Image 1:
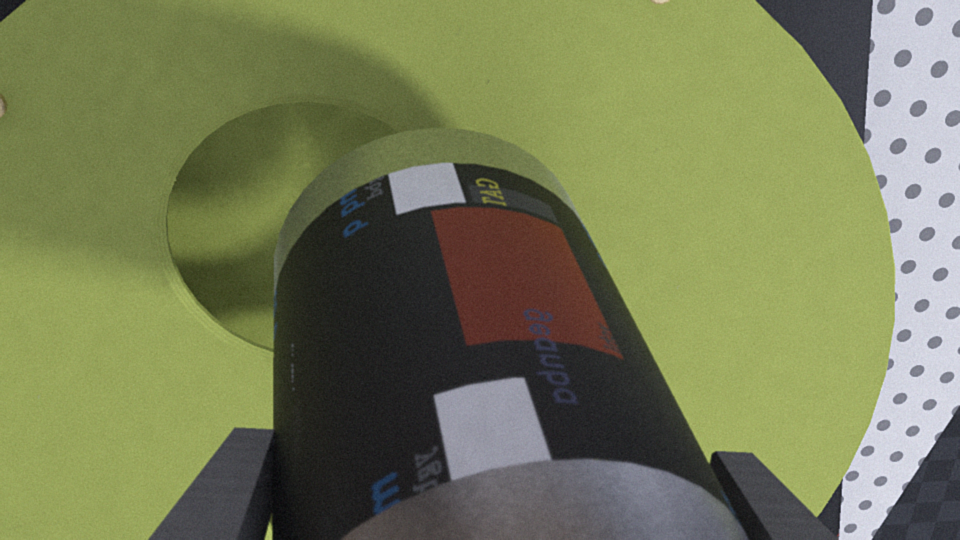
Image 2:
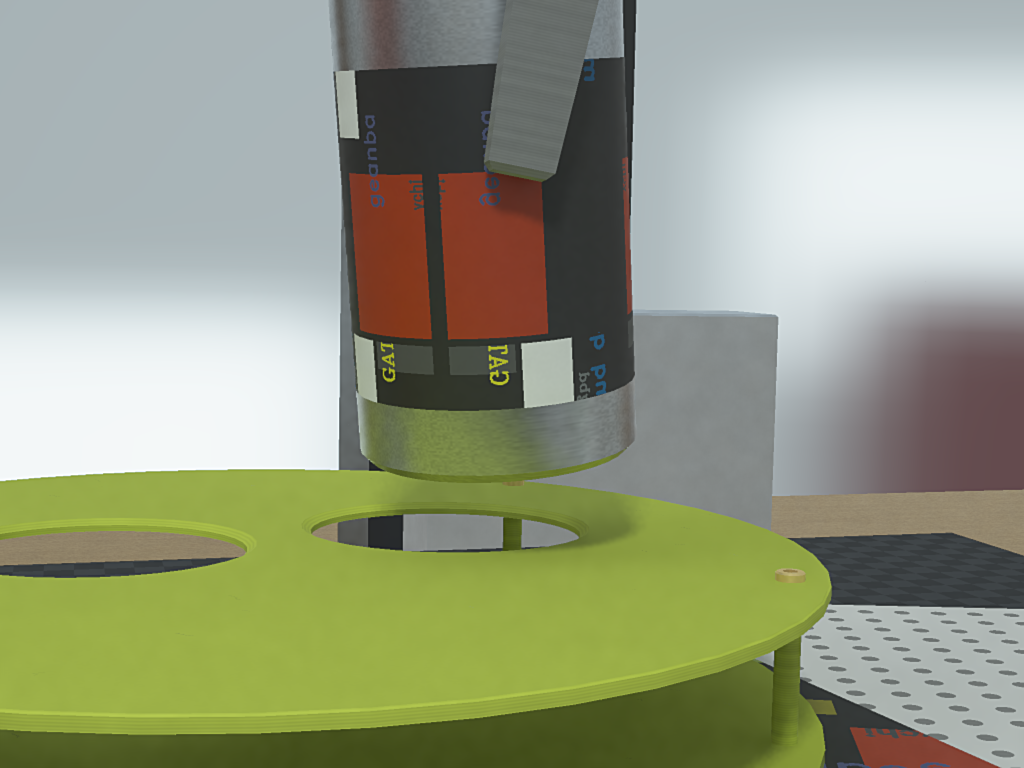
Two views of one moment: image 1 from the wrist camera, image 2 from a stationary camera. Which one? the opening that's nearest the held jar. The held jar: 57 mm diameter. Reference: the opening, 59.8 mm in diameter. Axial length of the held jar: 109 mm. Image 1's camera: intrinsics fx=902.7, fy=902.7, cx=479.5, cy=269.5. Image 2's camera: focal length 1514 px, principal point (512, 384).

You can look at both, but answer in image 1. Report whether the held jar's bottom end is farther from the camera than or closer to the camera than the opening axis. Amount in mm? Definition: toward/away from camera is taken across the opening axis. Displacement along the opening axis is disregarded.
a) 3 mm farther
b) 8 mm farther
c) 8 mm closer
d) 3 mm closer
c
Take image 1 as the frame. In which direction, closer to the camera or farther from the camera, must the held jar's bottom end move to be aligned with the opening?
Farther
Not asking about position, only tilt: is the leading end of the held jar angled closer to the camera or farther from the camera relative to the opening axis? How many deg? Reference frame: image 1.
5° closer
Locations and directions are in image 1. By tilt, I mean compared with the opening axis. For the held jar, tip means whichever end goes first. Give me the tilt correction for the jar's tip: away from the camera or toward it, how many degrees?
Away from the camera, 5°
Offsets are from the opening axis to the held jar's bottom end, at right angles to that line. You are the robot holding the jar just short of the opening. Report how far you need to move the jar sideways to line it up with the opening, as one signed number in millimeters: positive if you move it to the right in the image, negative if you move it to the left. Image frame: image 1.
-23 mm
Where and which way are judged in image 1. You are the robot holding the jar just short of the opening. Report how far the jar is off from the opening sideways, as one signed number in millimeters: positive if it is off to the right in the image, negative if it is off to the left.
+23 mm
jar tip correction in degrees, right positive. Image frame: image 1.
7
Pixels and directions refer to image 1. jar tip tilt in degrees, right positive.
-7
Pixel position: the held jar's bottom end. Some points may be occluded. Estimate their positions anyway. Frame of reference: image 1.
(430, 262)
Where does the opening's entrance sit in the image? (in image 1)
(313, 242)
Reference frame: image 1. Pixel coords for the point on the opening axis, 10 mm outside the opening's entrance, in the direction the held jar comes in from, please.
(309, 266)
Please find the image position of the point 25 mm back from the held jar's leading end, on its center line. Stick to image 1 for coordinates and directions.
(450, 347)
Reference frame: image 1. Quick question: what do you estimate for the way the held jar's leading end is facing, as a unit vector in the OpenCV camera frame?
[-0.18, -0.56, 0.81]
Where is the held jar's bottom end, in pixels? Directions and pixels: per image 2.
(498, 448)
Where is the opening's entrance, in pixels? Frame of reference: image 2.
(446, 524)
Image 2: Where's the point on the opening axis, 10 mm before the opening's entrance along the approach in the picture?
(446, 480)
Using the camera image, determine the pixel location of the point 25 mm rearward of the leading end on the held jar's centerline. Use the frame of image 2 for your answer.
(492, 329)
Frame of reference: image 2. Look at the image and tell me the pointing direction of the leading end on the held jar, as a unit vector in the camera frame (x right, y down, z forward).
[0.05, 0.98, 0.21]
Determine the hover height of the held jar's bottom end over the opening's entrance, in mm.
20
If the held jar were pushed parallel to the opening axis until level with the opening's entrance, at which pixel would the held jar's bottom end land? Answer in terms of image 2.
(496, 543)
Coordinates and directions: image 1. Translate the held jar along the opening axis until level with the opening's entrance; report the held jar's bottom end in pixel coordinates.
(427, 215)
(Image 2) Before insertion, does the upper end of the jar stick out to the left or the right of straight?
left
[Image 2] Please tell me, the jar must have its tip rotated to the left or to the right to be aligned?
To the left.
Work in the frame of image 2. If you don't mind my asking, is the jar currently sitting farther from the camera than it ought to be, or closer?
closer
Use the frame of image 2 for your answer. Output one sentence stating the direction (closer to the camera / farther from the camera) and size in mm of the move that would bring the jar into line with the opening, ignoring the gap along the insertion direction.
Move it 22 mm farther from the camera.
